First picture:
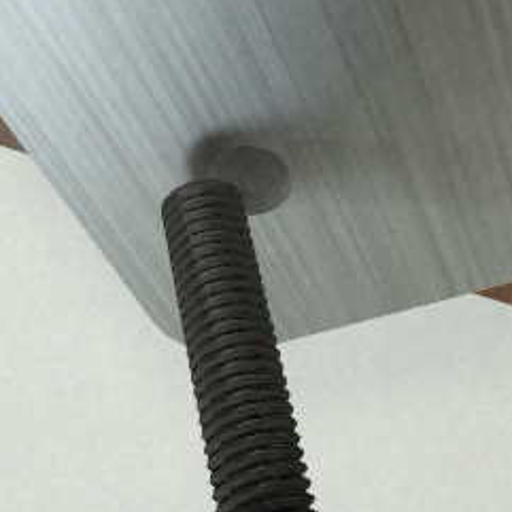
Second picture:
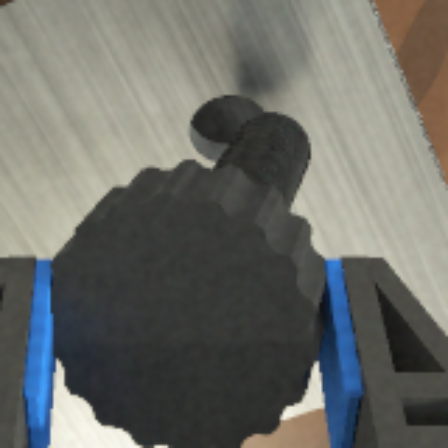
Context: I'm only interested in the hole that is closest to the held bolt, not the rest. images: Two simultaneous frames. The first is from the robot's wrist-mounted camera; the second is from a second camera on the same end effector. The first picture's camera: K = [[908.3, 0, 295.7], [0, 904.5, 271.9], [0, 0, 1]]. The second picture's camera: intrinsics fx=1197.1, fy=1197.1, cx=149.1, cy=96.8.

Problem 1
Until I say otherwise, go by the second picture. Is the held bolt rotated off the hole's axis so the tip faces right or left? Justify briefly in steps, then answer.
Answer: Tip at x=273, y=148
50 mm back along its center line: x=206, y=273
If it were straight, that would be at x=311, y=383
The difference has a component of 89.1 px left
At about 8.76 px/mm, that's 89.1 / 8.76 = 10.2 mm
Its back end leans asin(10.2 / 50) = 12° that way, so its tip points right
Answer: Right

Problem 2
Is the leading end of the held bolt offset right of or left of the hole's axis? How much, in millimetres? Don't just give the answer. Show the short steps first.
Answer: Tip at x=273, y=148, hole at x=229, y=130
Gap along the axis ≈ 5.2 mm
Pushed straight in, it lands at x=270, y=129
Its miss has a component of 40.3 px right
Scale that way ≈ 6.44 px/mm
Offset = 40.3 / 6.44 = 6.3 mm
Answer: Right, 6.3 mm

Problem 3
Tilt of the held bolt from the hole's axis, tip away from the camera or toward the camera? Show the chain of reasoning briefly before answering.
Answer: Tip at x=273, y=148
50 mm back along its center line: x=206, y=273
If it were straight, that would be at x=311, y=383
The difference has a component of 101.5 px toward the camera
At about 6.65 px/mm, that's 101.5 / 6.65 = 15.3 mm
Its back end leans asin(15.3 / 50) = 18° that way, so its tip points away from the camera
Answer: Away
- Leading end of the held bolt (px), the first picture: x=201, y=202
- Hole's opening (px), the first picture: x=248, y=181
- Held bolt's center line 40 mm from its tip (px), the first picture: x=258, y=472
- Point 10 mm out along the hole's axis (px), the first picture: x=244, y=226
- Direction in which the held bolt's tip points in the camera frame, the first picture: [-0.22, -0.85, 0.49]
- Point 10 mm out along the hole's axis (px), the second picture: x=233, y=166
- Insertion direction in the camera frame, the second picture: [0.00, -0.51, 0.86]
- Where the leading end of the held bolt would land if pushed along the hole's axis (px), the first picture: x=204, y=179

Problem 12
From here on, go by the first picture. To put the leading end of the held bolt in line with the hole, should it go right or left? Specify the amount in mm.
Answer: Right, 6.3 mm

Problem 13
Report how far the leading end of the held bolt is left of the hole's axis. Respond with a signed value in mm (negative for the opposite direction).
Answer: 6.3

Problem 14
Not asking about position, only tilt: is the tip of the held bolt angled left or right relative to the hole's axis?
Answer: Left

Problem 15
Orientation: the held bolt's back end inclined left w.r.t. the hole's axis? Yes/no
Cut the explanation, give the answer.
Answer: No
